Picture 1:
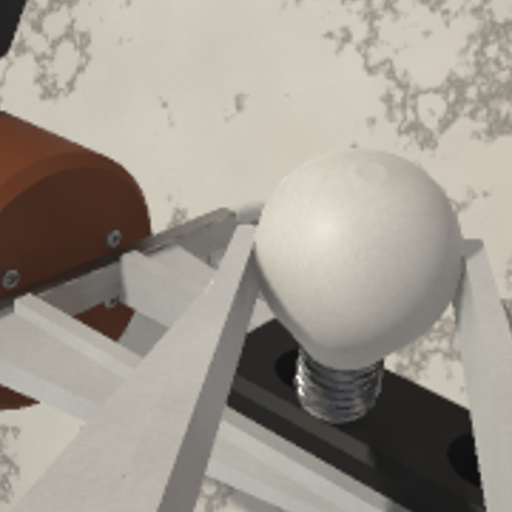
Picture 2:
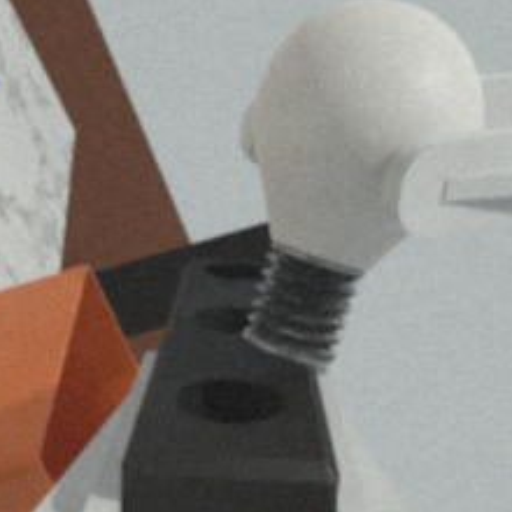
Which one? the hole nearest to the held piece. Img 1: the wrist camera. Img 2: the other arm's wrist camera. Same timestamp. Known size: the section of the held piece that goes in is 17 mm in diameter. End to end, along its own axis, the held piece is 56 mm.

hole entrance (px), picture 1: [315, 370]
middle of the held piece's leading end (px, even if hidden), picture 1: [336, 390]
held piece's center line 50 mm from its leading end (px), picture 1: [366, 200]
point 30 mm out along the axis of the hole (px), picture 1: [336, 247]
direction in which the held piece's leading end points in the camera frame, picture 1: [-0.08, 0.70, 0.71]
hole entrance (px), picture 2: [229, 399]
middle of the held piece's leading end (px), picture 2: [287, 349]
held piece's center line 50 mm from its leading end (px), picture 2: [391, 47]
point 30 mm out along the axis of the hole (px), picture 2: [237, 211]
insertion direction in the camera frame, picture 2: [-0.04, 0.92, 0.40]
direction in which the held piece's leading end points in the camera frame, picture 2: [-0.30, 0.92, 0.27]
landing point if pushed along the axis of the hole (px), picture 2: [285, 377]
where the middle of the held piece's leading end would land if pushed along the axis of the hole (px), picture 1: [332, 411]
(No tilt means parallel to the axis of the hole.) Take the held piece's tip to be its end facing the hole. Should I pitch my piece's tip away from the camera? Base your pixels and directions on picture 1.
No.
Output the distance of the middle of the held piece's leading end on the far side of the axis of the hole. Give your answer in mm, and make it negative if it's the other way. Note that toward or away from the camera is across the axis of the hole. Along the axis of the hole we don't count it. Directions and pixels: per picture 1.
-13.5
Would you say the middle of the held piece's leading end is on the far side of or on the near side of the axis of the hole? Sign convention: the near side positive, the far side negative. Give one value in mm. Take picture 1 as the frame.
13.5
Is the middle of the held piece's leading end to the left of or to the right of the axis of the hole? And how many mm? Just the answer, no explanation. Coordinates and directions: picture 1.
right, 4.9 mm
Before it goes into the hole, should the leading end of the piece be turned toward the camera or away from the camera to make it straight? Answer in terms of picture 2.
away
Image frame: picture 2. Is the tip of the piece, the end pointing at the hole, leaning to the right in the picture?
No
